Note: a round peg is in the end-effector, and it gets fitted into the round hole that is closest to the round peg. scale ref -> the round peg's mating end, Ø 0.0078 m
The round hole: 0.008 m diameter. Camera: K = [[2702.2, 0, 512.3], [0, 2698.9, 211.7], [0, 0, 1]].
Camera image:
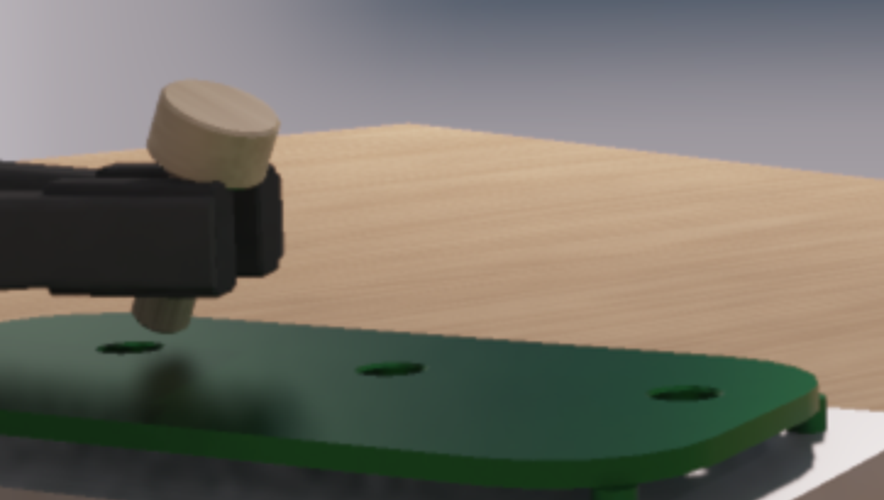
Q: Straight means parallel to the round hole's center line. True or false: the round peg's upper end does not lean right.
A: false
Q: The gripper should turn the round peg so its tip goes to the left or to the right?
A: So the tip goes to the right.
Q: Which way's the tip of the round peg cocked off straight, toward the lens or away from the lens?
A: Away
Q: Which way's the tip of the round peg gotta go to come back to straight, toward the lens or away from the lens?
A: Toward
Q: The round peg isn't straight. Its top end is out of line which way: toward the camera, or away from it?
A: toward
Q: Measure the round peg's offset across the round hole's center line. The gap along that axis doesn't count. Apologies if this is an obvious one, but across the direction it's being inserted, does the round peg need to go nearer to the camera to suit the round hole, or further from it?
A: nearer
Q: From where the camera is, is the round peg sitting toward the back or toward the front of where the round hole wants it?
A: back
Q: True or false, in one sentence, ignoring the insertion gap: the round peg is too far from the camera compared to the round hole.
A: True, it is too far from the camera.
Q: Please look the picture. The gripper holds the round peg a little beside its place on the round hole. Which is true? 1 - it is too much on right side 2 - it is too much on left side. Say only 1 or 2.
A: 1
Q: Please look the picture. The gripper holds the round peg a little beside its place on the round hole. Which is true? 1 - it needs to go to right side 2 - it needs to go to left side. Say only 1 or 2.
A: 2
